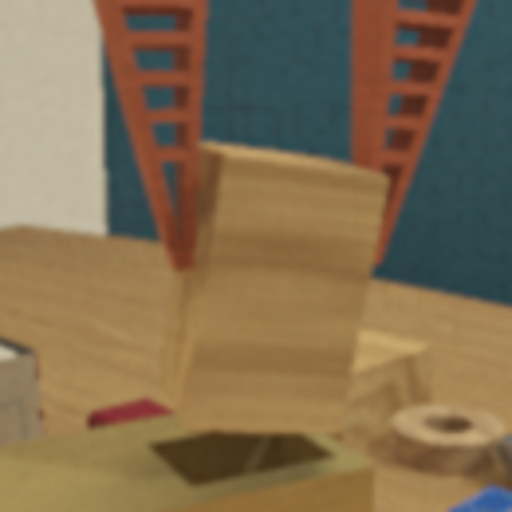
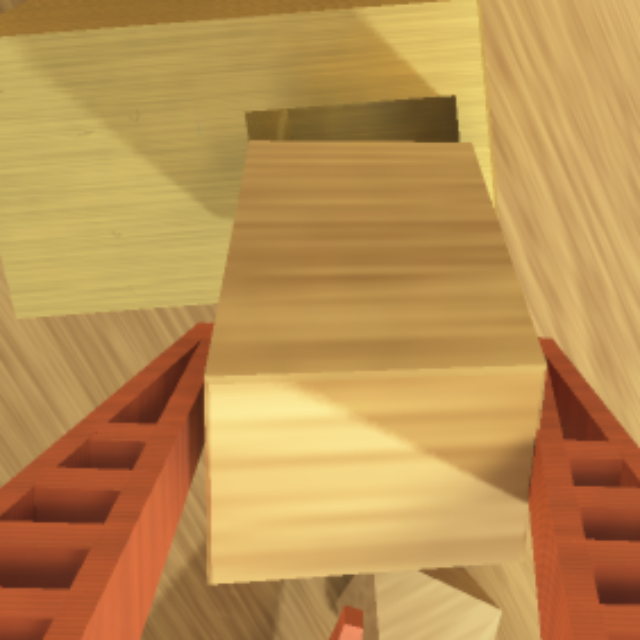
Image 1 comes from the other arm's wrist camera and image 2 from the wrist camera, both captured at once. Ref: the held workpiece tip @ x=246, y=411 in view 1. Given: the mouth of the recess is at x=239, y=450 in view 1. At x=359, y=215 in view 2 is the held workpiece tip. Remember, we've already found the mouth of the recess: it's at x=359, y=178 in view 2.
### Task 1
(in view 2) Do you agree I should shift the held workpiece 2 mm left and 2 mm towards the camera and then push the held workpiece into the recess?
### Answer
No. Tilt the held workpiece's rear end 9 degrees left, pivoting on its tip. Twist it 9 degrees counterclockwise, as seen from its rear end. Then make that move, and push it straight in.
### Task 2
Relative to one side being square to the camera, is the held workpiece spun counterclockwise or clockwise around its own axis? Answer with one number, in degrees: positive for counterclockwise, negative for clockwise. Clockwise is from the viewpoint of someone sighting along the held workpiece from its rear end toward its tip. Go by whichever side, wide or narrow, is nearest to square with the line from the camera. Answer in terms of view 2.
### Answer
-5
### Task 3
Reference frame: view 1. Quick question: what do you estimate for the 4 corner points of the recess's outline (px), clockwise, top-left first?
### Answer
x=146, y=444, x=280, y=419, x=337, y=456, x=191, y=487
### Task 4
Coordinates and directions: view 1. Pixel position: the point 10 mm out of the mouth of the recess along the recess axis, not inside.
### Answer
x=239, y=412
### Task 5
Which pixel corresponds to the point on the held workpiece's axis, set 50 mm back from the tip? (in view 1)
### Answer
x=279, y=210
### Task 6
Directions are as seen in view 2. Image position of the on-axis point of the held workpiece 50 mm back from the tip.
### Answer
x=371, y=404
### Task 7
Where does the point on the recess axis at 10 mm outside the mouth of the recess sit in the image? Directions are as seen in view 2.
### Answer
x=352, y=202
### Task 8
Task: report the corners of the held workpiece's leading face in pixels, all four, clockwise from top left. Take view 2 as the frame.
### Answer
x=253, y=142, x=467, y=144, x=456, y=281, x=252, y=285
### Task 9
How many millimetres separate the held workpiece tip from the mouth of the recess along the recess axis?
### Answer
11 mm
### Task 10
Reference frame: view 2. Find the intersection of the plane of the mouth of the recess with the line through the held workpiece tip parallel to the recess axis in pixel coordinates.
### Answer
x=366, y=189
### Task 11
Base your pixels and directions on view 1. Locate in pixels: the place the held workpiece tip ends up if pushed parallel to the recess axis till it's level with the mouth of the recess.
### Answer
x=247, y=452
